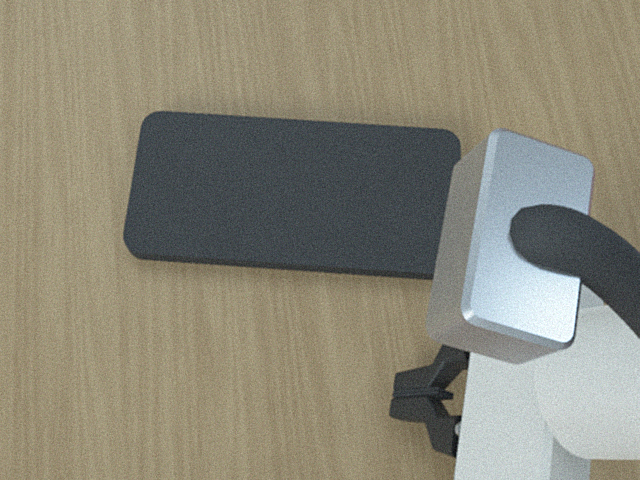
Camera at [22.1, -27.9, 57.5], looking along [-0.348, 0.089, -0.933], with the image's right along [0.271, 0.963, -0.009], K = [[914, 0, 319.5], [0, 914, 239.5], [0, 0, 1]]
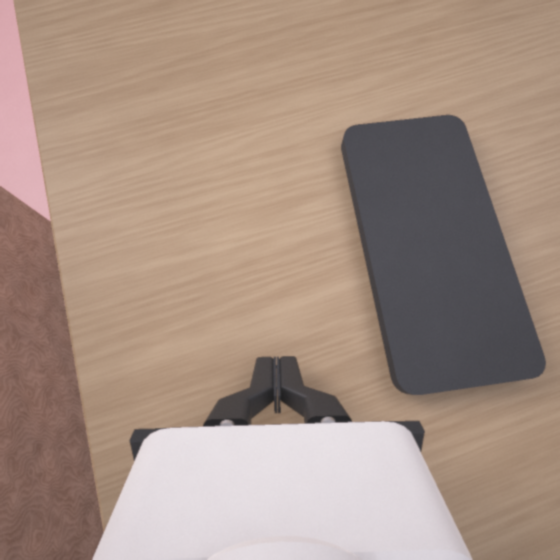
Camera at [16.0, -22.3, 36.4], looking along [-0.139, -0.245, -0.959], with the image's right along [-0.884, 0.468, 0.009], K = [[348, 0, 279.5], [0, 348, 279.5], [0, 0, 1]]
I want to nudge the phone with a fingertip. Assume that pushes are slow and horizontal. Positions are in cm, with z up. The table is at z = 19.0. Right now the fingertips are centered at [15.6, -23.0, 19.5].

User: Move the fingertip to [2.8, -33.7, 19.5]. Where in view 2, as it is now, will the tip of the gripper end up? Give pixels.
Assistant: [382, 99]

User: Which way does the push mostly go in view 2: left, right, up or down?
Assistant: up

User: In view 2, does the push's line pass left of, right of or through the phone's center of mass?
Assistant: Left of it

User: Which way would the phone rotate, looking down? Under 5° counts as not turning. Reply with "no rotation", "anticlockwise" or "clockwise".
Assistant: clockwise

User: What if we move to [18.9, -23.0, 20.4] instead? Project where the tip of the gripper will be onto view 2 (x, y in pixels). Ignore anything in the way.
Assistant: [210, 399]
